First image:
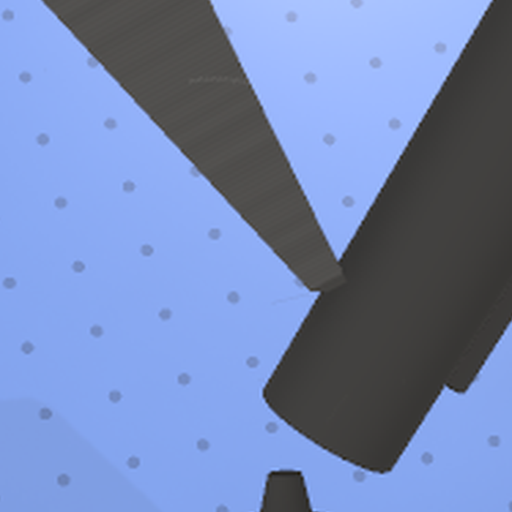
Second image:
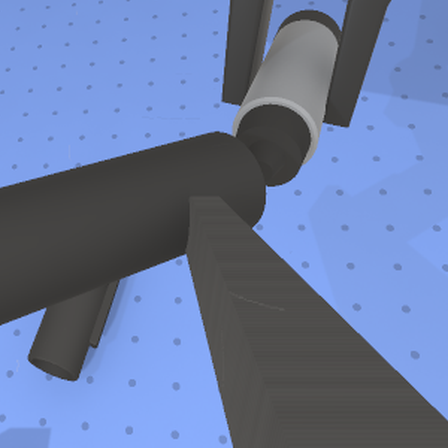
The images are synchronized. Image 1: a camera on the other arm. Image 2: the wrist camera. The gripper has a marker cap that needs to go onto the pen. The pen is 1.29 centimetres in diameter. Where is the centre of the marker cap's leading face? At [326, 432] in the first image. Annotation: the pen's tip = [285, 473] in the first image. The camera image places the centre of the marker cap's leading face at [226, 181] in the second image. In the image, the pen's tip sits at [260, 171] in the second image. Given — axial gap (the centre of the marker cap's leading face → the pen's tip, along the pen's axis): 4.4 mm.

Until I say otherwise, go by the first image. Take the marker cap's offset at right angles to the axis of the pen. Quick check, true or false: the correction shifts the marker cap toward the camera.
True

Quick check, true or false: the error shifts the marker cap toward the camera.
False

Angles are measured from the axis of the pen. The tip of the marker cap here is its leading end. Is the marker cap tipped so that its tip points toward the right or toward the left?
Its tip points toward the left.

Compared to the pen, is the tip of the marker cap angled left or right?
Left.

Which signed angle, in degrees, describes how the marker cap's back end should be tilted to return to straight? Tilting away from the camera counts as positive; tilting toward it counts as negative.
+4.3°

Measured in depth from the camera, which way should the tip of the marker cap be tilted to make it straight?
Toward the camera

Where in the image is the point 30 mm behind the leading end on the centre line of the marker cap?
[475, 189]

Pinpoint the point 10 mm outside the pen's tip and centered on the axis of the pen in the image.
[282, 383]

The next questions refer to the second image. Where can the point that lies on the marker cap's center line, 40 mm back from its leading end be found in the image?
[13, 249]

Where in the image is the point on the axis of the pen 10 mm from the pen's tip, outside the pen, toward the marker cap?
[249, 202]

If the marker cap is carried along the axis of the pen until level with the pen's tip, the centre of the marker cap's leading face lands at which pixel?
[231, 168]

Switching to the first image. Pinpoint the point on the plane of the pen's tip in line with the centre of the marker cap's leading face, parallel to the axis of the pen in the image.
[327, 471]

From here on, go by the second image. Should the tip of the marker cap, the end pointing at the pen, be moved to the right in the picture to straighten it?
No

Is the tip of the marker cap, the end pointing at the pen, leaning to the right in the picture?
Yes
